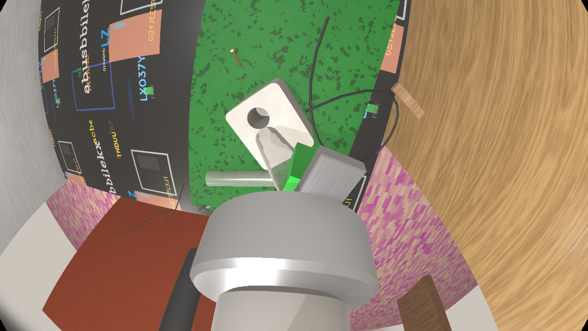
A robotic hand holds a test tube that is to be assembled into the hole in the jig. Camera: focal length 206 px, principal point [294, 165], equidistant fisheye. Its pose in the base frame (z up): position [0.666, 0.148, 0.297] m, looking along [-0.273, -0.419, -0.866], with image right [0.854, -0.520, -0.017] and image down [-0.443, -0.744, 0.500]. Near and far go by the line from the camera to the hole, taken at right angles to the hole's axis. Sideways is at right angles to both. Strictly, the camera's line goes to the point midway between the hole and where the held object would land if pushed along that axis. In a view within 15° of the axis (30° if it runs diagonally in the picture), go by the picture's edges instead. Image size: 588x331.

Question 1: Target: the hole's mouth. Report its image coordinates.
[258, 118]
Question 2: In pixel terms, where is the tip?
[267, 138]
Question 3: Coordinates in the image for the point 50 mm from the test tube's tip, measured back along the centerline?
[278, 154]
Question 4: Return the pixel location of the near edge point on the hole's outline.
[262, 108]
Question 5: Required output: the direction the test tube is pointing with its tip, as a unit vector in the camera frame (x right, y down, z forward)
[-0.29, -0.39, 0.87]
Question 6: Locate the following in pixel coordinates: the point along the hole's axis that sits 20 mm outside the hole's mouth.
[254, 123]
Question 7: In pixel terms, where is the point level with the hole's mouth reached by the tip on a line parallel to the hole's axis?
[271, 128]
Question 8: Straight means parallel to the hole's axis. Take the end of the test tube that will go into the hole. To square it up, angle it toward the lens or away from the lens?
Toward the lens
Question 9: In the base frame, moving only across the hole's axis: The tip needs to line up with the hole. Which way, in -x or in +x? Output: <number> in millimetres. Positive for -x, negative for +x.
5.7
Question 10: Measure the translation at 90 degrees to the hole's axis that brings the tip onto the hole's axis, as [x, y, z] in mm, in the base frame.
[-5.7, 19.4, 0.0]
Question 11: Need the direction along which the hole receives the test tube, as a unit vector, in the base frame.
[0.00, 0.00, -1.00]
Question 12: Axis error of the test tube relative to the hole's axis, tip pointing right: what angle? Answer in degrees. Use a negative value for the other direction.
-13.5
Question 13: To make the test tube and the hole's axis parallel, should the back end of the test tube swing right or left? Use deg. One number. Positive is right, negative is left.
-13.5
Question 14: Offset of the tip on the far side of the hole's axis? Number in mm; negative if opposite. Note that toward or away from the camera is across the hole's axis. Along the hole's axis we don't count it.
5.4
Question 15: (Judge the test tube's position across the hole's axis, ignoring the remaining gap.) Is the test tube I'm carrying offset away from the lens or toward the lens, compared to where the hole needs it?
It's offset away from the lens.
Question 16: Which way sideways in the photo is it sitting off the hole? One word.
right
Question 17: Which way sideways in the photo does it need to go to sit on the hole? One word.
left
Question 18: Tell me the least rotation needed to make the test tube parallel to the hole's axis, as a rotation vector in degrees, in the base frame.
[-5, -18, 0]
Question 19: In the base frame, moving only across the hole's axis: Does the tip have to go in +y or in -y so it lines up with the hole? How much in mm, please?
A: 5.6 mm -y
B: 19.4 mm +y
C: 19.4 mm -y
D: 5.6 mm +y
B
